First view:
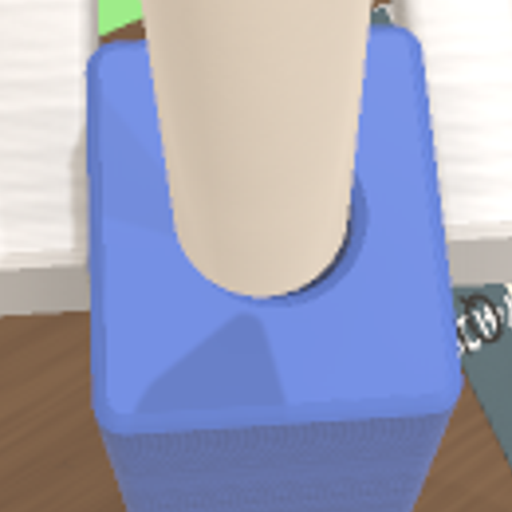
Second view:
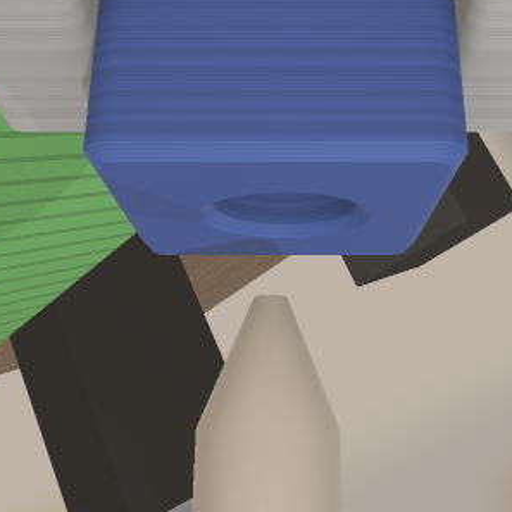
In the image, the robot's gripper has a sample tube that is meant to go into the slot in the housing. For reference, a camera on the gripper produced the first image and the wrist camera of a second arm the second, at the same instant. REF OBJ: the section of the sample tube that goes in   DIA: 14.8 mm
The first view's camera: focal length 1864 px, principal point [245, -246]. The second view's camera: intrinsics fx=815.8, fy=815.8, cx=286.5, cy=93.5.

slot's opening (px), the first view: [273, 213]
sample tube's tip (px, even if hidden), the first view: [261, 254]
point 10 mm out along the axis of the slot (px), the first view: [274, 179]
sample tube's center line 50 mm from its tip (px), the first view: [257, 39]
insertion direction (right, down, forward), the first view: [0.00, 0.52, 0.85]
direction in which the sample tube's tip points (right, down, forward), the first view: [0.01, 0.52, 0.85]
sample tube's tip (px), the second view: [270, 297]
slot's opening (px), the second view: [285, 217]
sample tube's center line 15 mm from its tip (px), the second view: [268, 447]
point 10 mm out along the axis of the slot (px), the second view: [285, 314]
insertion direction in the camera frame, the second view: [0.00, -0.91, 0.41]
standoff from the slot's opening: 7.3 mm
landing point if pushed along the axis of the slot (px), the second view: [271, 231]
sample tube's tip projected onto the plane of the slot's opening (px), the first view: [261, 277]

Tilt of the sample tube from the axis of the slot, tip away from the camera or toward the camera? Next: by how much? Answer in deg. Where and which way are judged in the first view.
0 degrees

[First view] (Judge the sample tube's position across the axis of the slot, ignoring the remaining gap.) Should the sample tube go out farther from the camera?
Yes

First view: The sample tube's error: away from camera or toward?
Toward the camera.

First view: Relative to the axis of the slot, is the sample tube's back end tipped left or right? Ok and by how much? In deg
left, 1 degree

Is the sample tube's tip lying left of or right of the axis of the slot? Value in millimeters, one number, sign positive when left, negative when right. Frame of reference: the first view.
+1.1

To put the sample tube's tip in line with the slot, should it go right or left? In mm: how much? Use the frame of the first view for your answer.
right, 1.1 mm

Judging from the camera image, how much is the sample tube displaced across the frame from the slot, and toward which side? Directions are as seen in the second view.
1.5 mm toward the left
